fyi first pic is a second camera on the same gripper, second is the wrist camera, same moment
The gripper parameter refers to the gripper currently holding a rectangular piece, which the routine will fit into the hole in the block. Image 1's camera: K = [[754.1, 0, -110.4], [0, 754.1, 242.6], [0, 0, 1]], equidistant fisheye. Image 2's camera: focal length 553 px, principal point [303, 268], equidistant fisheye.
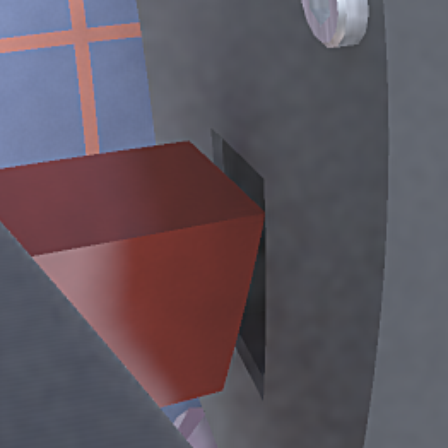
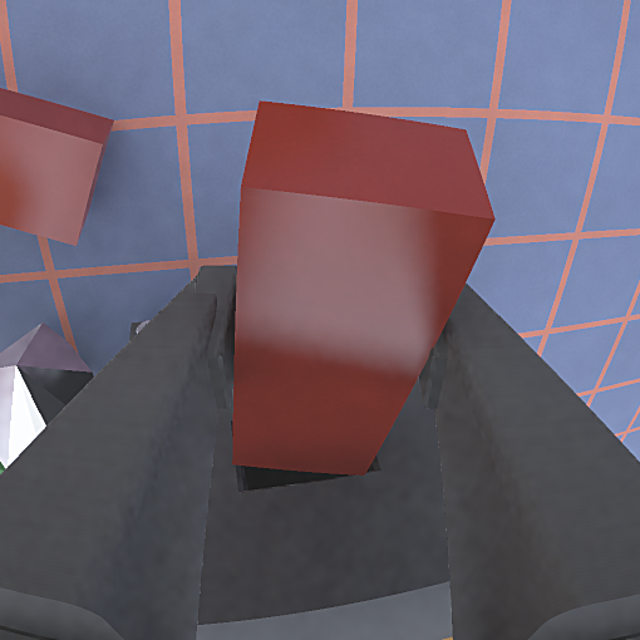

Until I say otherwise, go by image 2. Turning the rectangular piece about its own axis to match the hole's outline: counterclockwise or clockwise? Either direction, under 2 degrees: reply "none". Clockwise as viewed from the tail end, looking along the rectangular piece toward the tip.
Counterclockwise
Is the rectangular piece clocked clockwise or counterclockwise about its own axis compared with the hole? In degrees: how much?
Clockwise, 11.6 degrees
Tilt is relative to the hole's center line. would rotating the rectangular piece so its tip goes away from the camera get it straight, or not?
no
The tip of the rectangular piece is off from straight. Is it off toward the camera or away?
away
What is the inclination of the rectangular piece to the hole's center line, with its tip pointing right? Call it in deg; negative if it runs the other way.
-7.7
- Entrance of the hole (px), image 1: [240, 261]
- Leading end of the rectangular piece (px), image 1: [209, 267]
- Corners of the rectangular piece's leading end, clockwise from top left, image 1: [188, 140], [265, 212], [222, 390], [165, 307]
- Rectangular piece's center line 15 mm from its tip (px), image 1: [94, 291]
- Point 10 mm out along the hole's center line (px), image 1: [160, 275]
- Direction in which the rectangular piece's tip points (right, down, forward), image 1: [0.98, -0.17, 0.09]
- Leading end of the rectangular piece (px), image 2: [301, 432]
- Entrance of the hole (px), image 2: [302, 445]
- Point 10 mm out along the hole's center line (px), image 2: [300, 412]
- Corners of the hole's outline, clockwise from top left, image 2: [235, 422], [354, 405], [375, 467], [243, 488]
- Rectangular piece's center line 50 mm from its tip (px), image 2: [345, 254]
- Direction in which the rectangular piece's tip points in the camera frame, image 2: [-0.11, 0.68, 0.73]
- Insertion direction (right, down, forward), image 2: [0.03, 0.83, 0.55]
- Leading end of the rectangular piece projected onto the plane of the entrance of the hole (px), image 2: [301, 444]
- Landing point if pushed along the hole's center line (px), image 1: [240, 261]
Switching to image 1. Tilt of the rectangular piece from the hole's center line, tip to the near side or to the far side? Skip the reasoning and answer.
Far side
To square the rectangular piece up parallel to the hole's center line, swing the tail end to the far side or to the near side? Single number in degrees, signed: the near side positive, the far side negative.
-15.7
